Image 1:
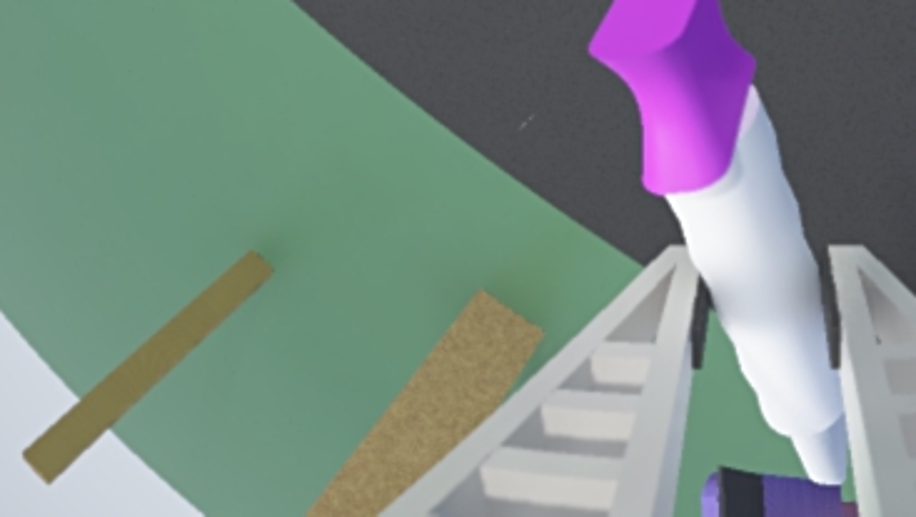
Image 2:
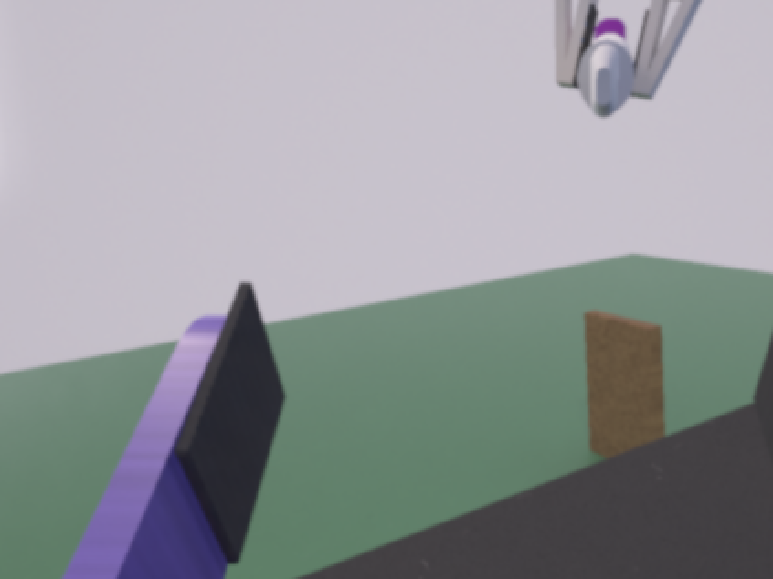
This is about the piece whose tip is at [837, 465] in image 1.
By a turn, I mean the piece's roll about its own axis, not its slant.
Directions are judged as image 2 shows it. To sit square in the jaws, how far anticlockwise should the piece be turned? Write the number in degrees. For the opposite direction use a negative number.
-7

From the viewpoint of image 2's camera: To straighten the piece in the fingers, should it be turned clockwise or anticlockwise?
clockwise

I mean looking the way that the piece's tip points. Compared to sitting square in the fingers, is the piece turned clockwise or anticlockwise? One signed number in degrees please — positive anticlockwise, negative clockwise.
-7
